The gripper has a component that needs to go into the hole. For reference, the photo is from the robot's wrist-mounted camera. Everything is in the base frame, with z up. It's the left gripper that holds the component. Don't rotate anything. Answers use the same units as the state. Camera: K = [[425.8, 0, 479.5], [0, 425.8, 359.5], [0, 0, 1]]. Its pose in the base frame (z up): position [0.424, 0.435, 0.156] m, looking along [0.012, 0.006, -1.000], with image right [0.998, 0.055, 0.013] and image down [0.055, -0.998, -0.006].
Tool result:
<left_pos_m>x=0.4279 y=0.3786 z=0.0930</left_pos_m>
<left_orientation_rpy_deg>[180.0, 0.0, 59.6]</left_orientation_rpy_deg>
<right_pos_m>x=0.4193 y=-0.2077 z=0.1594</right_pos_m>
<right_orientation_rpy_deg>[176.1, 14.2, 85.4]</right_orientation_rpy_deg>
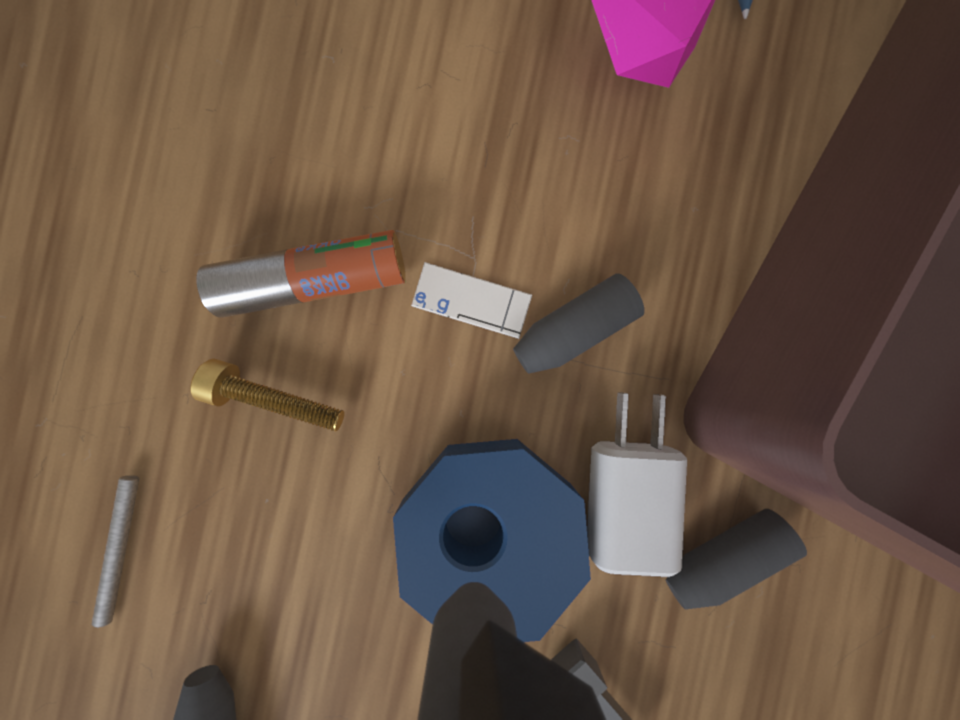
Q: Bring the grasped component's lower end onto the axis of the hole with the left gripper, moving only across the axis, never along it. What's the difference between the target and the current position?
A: x=-0.0003 y=-0.0001 z=0.0000

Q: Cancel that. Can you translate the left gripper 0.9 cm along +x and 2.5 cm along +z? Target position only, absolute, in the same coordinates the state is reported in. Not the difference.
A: x=0.4369 y=0.3786 z=0.1180

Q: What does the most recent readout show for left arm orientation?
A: [180.0, 0.0, 59.6]
